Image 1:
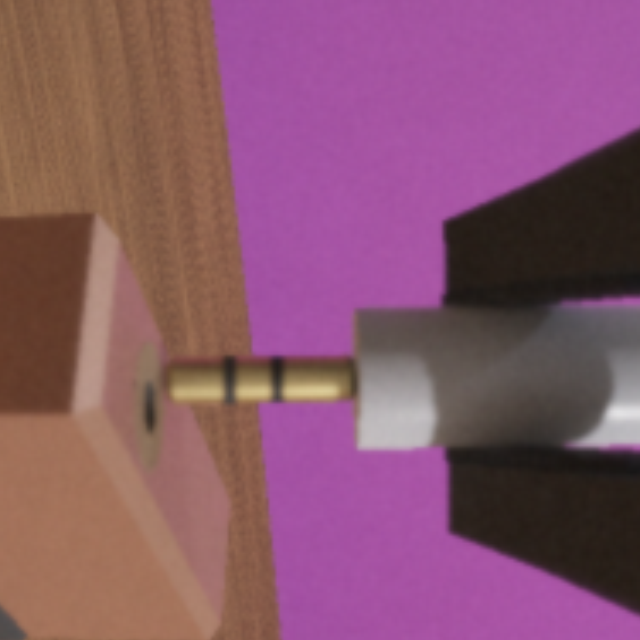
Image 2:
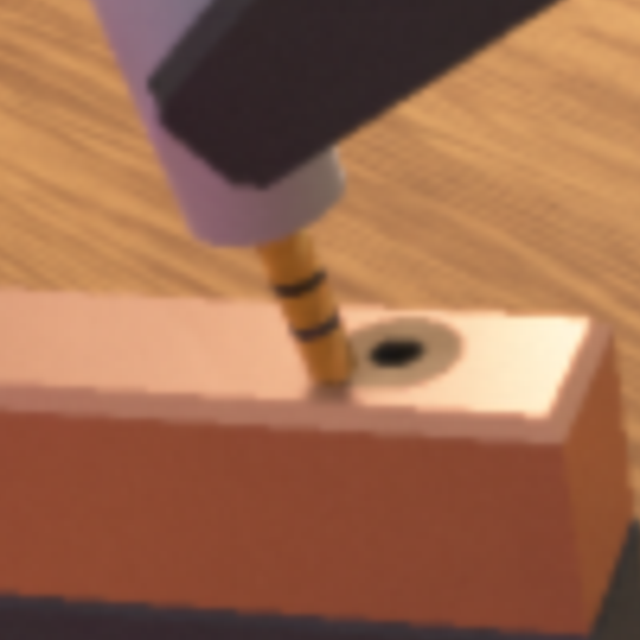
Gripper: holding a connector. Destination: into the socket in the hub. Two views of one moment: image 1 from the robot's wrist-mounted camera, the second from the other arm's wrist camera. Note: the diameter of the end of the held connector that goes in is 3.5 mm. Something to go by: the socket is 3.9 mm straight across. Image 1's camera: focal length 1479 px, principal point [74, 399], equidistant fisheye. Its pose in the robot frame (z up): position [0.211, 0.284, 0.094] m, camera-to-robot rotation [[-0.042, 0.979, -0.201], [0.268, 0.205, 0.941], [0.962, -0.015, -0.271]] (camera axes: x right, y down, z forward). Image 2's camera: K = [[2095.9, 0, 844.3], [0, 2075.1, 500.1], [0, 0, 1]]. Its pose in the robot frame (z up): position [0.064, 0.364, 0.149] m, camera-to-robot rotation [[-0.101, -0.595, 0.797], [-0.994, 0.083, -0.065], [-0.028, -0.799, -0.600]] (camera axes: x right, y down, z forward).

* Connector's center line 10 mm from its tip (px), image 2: [287, 254]
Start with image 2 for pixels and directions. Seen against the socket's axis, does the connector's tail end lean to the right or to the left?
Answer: Left
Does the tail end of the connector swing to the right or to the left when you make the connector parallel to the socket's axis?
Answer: Right
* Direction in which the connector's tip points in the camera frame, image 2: [0.16, 0.76, 0.63]
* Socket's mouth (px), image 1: [149, 407]
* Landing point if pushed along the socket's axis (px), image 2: [336, 379]
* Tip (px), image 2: [335, 375]
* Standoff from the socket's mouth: 0 mm
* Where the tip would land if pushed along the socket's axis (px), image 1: [162, 381]
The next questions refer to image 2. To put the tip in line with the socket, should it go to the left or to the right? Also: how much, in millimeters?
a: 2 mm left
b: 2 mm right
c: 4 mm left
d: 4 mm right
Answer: d
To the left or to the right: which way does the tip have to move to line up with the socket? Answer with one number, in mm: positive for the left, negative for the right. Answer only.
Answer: -4
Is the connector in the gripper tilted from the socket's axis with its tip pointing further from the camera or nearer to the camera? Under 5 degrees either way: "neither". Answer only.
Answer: neither
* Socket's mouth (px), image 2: [397, 353]
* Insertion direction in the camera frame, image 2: [0.03, 0.80, 0.60]
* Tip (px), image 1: [166, 381]
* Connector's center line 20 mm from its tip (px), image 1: [436, 376]
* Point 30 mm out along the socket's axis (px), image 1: [575, 401]
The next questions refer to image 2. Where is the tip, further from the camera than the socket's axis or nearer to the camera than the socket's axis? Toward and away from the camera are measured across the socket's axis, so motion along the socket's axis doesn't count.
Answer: Nearer
